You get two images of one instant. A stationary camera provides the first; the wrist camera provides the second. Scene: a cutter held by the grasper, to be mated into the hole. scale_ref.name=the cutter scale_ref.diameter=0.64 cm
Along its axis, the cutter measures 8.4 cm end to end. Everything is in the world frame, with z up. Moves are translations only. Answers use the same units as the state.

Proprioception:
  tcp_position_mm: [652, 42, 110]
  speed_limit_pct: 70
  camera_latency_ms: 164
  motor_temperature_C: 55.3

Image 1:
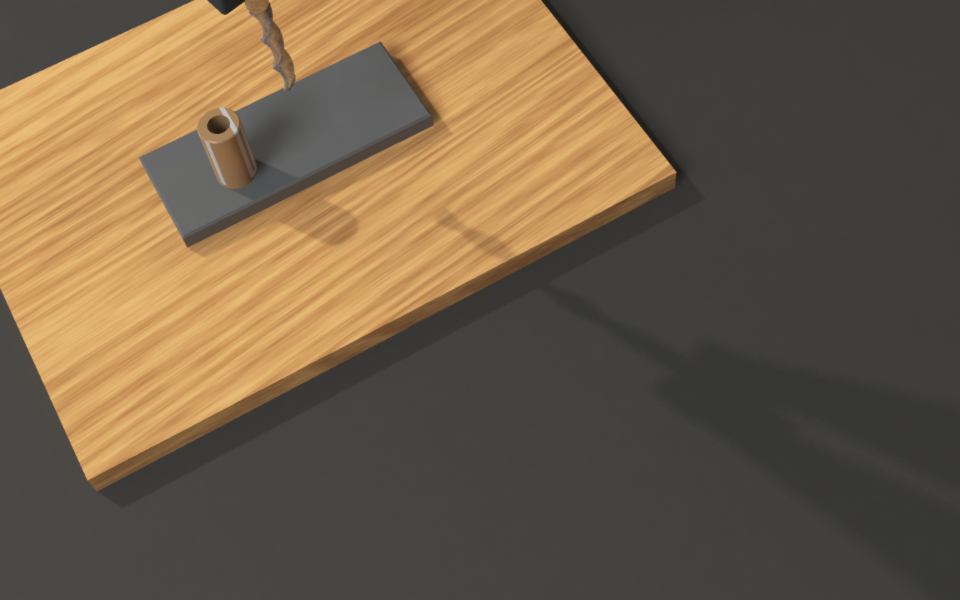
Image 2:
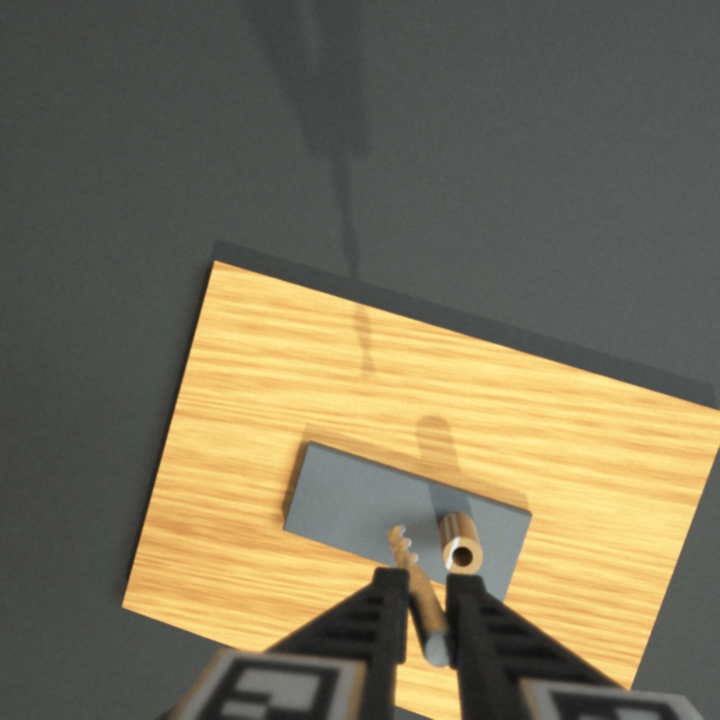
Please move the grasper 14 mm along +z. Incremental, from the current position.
[0, 0, 14]

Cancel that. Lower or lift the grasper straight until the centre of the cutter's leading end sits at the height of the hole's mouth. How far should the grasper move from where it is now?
[0, 0, -9]
